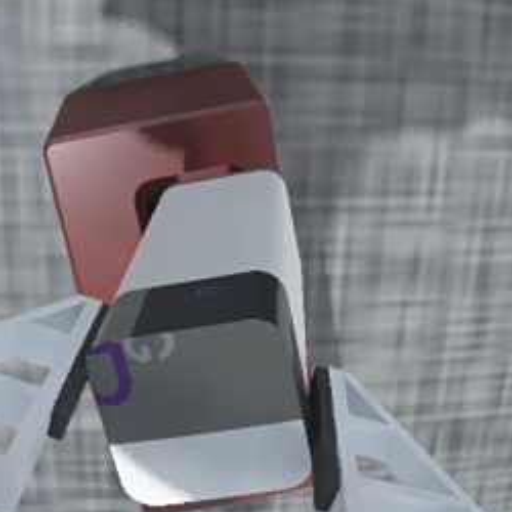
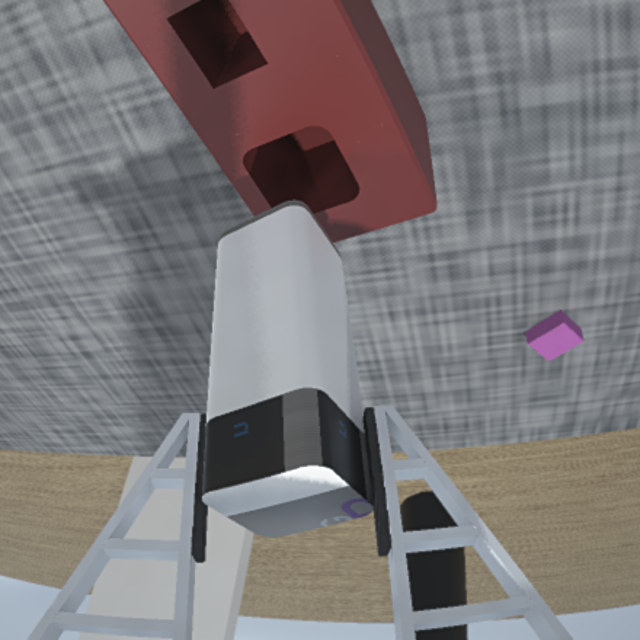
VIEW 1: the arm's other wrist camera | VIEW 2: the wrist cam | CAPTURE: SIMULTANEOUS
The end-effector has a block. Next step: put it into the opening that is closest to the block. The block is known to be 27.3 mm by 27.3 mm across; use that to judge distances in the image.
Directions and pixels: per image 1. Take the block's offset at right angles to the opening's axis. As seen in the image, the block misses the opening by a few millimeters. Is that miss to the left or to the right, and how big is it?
To the right, 7.0 mm
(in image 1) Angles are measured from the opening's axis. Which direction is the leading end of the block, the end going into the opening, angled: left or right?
right
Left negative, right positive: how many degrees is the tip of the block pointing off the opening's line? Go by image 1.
8°
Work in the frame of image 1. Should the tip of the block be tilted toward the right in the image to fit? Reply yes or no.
no
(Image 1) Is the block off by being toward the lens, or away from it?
Toward the lens, 5.7 mm.
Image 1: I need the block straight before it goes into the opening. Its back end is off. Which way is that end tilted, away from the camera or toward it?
Toward the camera.
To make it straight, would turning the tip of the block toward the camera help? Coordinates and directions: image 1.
Yes
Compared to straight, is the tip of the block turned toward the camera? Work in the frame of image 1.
No
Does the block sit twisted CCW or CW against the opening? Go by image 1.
It sits twisted 2° CCW.
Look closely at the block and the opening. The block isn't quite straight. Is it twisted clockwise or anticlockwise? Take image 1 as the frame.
anticlockwise
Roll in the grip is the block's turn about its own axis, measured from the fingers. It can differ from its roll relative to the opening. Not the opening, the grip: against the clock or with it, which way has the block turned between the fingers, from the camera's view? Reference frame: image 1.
against
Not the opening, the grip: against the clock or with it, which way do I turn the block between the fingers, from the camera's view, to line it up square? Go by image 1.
with
